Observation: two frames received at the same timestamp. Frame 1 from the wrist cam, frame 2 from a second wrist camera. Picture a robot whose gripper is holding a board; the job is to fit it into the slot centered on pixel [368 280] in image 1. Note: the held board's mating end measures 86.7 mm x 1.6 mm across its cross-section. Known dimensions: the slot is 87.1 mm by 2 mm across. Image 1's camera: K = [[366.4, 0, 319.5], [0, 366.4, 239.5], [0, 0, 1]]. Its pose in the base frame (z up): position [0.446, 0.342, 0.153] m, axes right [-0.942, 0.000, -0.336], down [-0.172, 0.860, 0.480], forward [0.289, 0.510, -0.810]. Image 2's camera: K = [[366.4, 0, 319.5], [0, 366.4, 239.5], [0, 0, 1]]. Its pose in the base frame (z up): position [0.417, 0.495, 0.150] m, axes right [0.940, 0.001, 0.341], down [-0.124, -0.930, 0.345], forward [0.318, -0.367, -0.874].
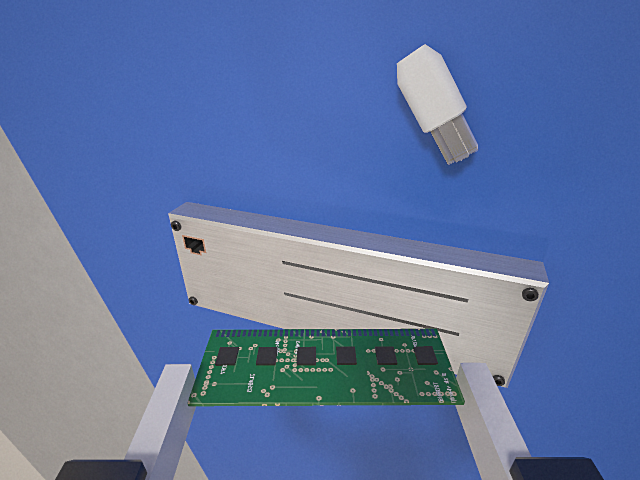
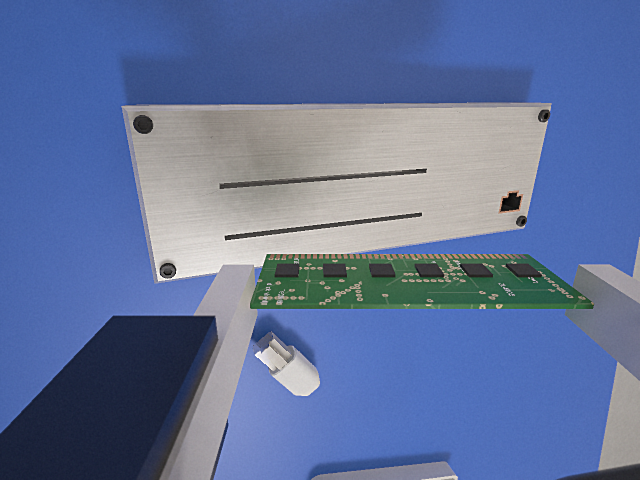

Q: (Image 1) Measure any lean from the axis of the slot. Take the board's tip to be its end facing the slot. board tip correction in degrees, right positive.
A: 19
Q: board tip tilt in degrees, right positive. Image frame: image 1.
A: -19
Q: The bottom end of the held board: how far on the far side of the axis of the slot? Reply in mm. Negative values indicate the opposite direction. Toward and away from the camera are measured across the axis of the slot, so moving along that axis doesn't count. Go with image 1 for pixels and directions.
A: 2.6
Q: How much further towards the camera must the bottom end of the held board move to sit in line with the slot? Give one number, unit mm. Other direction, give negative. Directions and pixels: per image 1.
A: 2.6
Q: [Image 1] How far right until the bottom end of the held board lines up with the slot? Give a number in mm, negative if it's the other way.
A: 8.2
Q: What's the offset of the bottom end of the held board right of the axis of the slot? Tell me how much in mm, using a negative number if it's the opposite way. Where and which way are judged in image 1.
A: -8.2
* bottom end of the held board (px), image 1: (324, 330)
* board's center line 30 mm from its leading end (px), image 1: (326, 398)
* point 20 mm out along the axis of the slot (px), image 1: (357, 307)
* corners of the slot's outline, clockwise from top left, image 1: (285, 261), (464, 298), (463, 301), (285, 264)
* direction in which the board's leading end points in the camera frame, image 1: [0.00, -0.52, 0.86]
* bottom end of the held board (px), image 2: (397, 255)
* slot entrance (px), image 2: (332, 225)
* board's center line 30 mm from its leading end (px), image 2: (420, 302)
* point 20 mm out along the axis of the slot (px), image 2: (352, 242)
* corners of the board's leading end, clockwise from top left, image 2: (273, 253), (521, 253), (520, 258), (273, 258)
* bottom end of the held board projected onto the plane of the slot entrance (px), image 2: (351, 222)
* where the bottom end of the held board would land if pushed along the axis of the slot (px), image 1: (350, 276)
